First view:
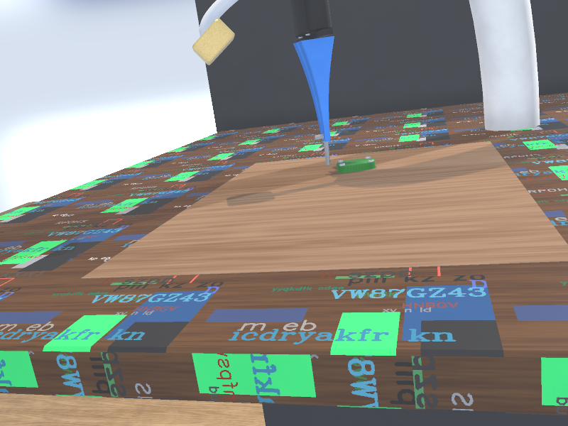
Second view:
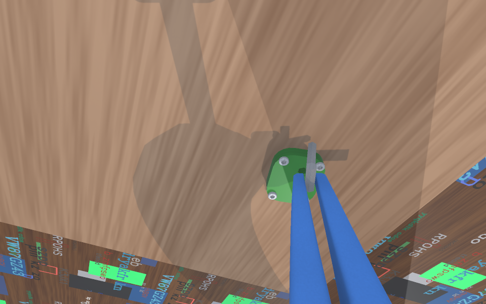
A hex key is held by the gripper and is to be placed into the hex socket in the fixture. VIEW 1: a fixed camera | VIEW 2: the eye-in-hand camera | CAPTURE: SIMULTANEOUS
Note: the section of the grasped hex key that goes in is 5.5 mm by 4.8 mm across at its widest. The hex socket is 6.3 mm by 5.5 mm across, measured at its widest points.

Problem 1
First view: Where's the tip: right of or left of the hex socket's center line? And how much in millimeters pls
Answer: 22 mm left

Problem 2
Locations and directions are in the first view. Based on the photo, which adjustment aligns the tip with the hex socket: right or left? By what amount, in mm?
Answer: 22 mm right

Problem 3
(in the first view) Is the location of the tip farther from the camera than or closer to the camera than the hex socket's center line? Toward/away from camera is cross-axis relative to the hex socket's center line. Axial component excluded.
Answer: closer

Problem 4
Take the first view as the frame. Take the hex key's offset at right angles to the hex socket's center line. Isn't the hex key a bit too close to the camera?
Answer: Yes

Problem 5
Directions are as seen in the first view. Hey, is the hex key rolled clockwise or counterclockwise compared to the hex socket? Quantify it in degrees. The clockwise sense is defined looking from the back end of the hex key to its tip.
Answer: Unclear from this view: somewhere between 9 degrees clockwise and 26 degrees counterclockwise. A closer look or another angle would help.

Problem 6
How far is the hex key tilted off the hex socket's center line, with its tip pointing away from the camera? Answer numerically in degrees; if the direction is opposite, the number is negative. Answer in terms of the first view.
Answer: +11

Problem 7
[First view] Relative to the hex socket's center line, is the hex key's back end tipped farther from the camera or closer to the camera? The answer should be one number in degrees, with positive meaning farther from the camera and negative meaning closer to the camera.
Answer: -11
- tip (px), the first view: (328, 164)
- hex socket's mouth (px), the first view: (347, 162)
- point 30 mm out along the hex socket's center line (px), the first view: (344, 137)
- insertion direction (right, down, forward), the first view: [0.13, 0.96, 0.25]
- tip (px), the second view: (312, 145)
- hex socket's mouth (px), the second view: (302, 171)
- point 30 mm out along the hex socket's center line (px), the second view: (309, 206)
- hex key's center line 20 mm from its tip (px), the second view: (310, 165)
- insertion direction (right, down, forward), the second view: [0.05, -0.62, 0.79]
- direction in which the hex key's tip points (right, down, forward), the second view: [0.23, -0.59, 0.77]
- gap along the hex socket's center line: 1 mm
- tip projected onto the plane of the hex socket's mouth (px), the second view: (312, 144)
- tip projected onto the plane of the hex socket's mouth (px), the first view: (328, 165)
